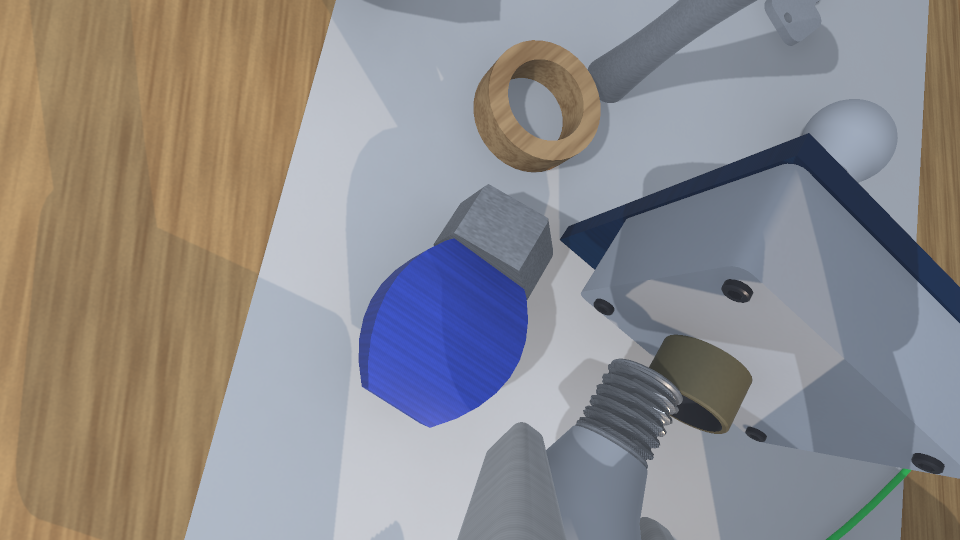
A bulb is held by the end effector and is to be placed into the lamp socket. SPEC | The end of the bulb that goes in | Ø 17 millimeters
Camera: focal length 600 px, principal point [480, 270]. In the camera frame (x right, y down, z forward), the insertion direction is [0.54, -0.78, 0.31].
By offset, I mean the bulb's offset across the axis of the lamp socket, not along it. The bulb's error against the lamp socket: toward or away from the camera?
Toward
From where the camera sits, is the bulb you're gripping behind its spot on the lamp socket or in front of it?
In front
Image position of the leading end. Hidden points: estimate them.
[647, 379]
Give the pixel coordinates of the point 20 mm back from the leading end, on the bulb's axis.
[601, 462]
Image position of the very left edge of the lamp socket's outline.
[644, 388]
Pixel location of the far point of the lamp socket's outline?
[675, 417]
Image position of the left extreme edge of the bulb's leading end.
[614, 361]
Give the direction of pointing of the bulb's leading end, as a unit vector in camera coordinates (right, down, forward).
[0.54, -0.78, 0.31]
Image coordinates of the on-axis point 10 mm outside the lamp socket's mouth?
[661, 448]
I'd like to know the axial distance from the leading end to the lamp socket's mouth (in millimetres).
0 mm
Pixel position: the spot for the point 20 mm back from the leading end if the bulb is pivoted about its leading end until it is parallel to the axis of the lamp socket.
[601, 462]
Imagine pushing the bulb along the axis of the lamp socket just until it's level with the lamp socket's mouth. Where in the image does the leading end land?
[647, 379]
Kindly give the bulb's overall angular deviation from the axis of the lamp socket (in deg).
0°
